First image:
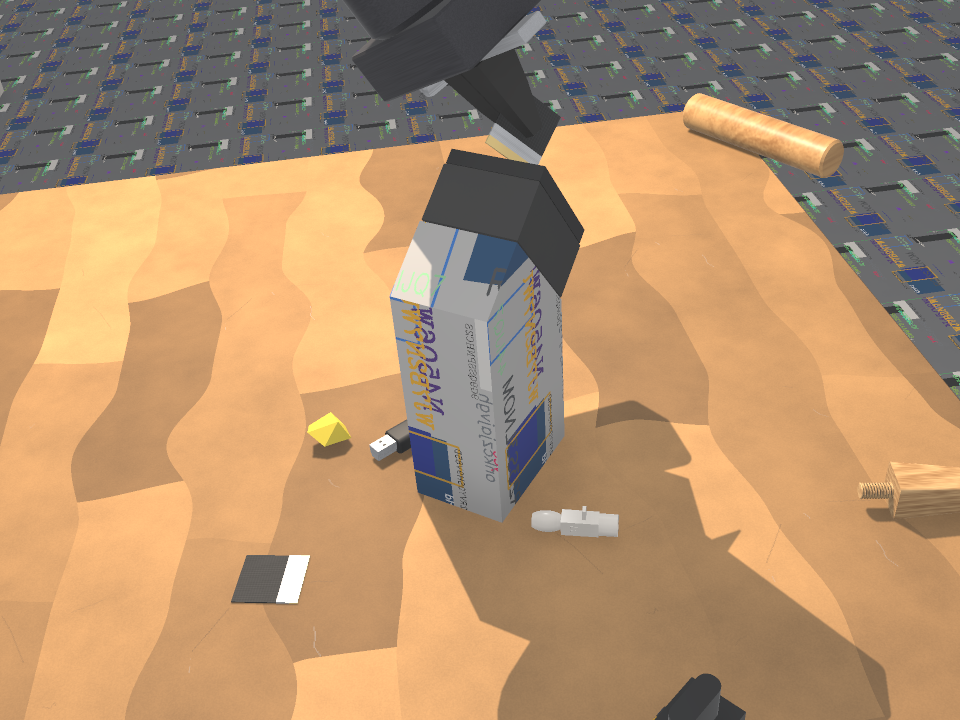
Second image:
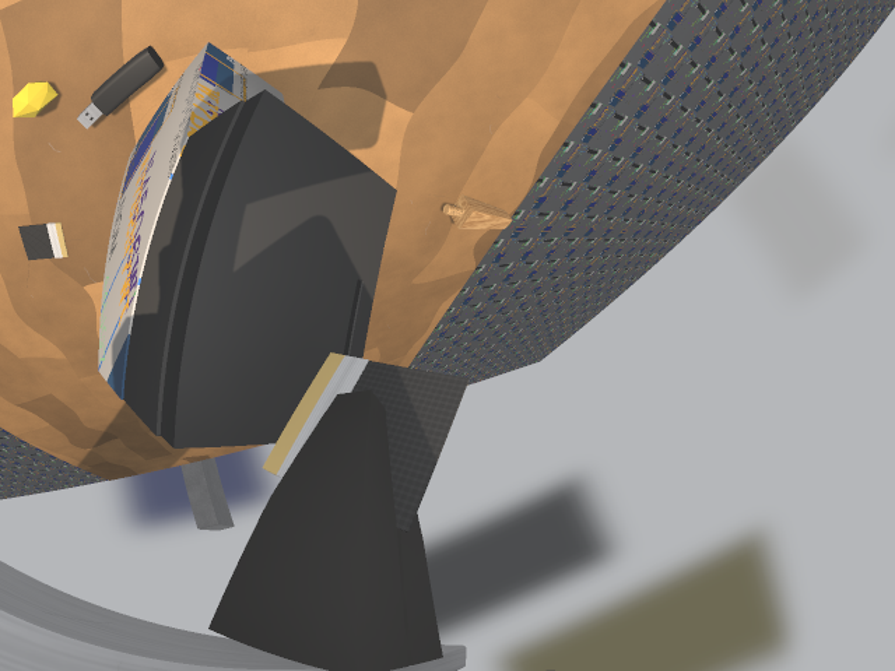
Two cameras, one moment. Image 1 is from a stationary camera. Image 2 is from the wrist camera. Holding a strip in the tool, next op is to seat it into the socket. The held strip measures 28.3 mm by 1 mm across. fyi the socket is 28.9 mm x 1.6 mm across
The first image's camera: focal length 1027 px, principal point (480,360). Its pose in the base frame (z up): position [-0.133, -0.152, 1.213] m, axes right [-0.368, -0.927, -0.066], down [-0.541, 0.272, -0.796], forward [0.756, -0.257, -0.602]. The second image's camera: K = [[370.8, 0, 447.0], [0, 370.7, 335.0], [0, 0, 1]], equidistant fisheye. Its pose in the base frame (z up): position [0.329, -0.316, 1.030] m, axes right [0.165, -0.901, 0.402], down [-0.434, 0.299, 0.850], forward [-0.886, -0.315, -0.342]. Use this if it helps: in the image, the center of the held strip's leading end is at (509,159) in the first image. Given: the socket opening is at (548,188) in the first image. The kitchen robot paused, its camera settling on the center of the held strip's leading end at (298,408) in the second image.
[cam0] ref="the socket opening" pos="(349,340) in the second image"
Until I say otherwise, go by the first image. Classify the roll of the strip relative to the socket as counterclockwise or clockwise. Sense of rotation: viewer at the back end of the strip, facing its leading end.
Clockwise
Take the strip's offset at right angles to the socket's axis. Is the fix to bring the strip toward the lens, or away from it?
Away from the lens, 6.8 mm.
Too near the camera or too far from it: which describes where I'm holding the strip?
Too near the camera.
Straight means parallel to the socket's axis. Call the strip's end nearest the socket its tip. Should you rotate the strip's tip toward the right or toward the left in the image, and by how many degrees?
Toward the right, 5°
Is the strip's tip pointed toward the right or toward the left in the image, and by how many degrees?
Toward the left, 5°
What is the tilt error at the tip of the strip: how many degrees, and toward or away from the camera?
2° away from the camera
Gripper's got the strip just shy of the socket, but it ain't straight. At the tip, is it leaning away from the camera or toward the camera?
Away
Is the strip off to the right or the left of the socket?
It's off to the left.
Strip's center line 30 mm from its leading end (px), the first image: (537,101)
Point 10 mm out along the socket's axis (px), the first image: (555,169)
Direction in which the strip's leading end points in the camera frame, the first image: [-0.42, 0.89, -0.14]
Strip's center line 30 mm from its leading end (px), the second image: (435,448)
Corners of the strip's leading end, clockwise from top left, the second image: (330,353), (332,356), (265,469), (262,466)
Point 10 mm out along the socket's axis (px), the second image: (382,345)
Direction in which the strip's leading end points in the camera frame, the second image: [-0.92, -0.12, 0.38]
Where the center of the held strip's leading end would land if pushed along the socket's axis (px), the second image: (287,404)
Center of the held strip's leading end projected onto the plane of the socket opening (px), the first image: (506,166)
